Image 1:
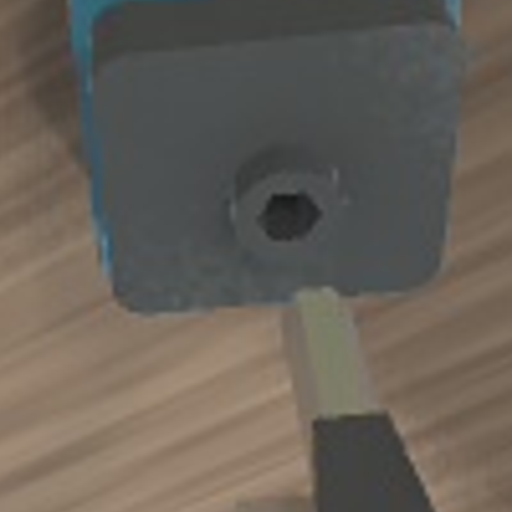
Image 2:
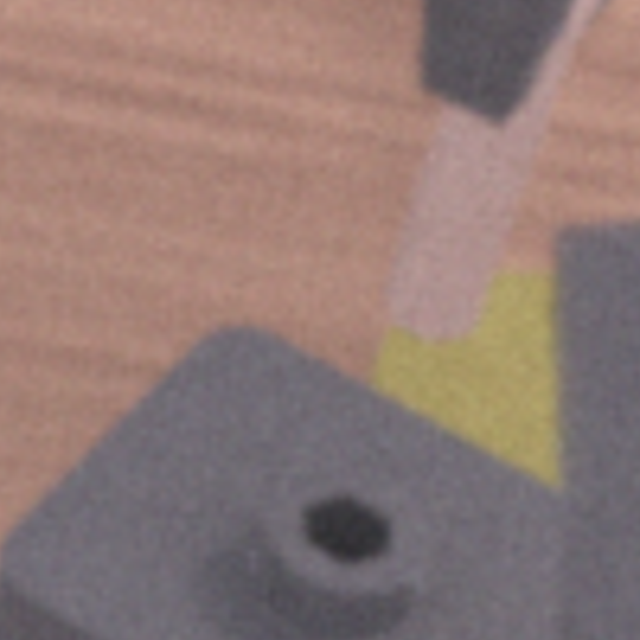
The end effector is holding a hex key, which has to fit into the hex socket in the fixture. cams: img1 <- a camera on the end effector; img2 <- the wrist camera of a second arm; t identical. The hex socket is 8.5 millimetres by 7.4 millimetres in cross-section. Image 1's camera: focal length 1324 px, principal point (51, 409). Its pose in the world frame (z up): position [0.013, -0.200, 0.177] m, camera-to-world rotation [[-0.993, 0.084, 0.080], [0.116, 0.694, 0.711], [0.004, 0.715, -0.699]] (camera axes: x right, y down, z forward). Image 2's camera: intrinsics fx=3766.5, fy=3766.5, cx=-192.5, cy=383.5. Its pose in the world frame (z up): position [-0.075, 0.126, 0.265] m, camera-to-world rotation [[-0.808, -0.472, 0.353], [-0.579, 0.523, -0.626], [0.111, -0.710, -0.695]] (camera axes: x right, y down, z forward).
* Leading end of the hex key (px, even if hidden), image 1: (313, 310)
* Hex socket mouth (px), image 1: (289, 217)
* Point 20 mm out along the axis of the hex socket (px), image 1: (310, 320)
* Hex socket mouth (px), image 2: (347, 529)
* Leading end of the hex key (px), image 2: (427, 314)
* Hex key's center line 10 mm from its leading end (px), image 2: (459, 219)
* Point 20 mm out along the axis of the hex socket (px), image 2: (399, 360)
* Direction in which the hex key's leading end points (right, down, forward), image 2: [-0.14, 0.74, 0.66]
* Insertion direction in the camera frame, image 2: [-0.11, 0.71, 0.70]
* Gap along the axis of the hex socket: 22 mm
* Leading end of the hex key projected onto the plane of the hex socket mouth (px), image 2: (368, 505)
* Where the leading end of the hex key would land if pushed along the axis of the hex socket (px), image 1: (288, 193)
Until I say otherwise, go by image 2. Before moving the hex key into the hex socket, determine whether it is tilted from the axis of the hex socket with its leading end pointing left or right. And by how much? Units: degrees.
1 degree left
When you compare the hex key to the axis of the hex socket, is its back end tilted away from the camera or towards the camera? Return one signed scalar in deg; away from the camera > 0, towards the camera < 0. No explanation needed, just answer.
3
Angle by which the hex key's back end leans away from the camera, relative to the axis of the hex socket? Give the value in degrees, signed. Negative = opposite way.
3
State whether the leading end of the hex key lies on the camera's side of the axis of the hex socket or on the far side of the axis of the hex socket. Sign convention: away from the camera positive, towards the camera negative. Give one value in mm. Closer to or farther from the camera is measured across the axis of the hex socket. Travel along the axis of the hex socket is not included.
4
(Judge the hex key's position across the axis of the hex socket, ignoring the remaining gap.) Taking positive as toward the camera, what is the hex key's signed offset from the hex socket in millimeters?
-4 mm
